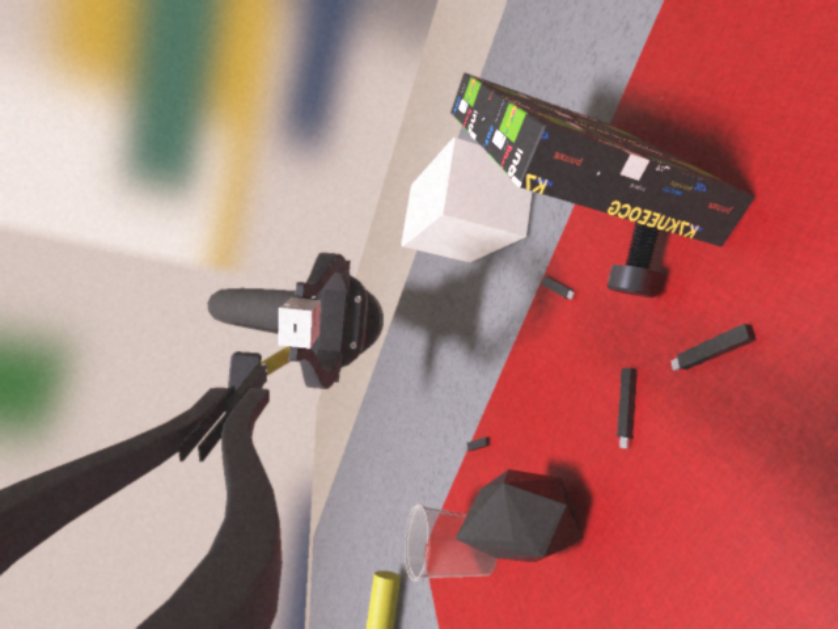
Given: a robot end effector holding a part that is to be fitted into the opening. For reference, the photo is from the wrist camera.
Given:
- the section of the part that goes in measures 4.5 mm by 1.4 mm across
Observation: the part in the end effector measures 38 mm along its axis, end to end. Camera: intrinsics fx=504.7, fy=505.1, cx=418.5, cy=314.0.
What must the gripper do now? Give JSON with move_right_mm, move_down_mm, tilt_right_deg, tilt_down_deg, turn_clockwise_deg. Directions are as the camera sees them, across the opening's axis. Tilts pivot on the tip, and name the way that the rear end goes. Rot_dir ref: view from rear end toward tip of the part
{"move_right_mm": 1.8, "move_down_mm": -3.5, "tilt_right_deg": 0, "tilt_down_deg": -2, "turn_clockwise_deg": 4}
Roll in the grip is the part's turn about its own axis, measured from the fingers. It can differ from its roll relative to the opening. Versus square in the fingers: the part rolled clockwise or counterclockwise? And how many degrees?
Unclear from this view: somewhere between 20 degrees clockwise and 15 degrees counterclockwise. I'd look again from closer, or from another side.
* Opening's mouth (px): x=295, y=328
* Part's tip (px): x=265, y=368
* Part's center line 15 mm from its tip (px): x=253, y=383
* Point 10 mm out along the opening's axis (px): x=290, y=334
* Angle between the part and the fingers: 2 degrees
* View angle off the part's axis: 28 degrees
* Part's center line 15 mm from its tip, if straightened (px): x=253, y=382
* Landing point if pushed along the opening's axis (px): x=292, y=335
